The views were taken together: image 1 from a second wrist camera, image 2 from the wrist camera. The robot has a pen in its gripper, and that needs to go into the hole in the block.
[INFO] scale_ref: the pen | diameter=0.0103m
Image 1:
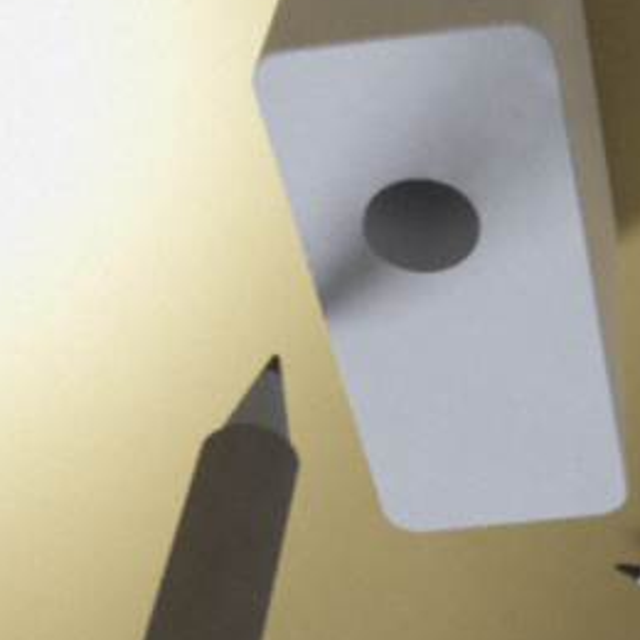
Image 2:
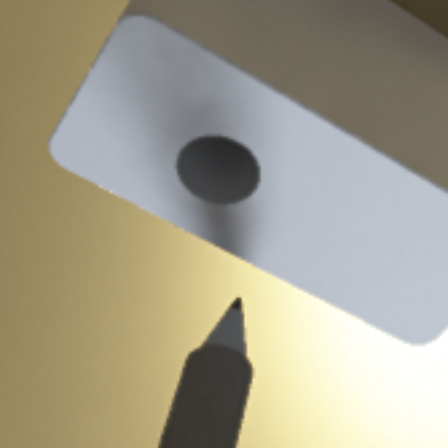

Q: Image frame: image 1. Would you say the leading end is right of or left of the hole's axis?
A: Left
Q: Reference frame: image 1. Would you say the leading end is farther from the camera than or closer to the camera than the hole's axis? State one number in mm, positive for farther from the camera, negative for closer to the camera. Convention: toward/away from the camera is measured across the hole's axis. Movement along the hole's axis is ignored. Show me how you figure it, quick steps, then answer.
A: Image 1: leading end at x=275, y=357, hole at x=421, y=226
Image 2: leading end at x=238, y=299, hole at x=218, y=170
Let g be the gap along the axis, d the offset away from image 1's camera, and s the offset to the right in image 1
s ≈ -12.7 mm
In image 1 it looks 16.6 mm out along the axis: 0.6 g + 0.8 d + 0.05 s = 16.6
In image 2 it looks 9.4 mm across the axis (right is positive): 0.82 d + 0.58 s = 9.4
Solving: g = 1.5 mm, d = 20.4 mm
=> 20.4
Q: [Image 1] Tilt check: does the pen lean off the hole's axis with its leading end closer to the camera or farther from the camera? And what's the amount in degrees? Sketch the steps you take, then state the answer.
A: If it were straight, the pen would be seen about 43° from end-on
It's seen about 42° from end-on
Its rear end leans 43 - 42 = 1° closer to the camera, so its leading end points farther from the camera
=> Farther, 1 degree
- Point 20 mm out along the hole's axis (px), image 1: x=404, y=353
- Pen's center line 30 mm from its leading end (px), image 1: x=222, y=566
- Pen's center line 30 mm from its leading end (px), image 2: x=198, y=442
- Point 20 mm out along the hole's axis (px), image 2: x=190, y=254
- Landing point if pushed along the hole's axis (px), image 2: x=240, y=292
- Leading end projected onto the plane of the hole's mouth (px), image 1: x=278, y=348
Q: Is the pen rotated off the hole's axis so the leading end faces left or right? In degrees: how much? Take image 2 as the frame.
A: Right, 1 degree
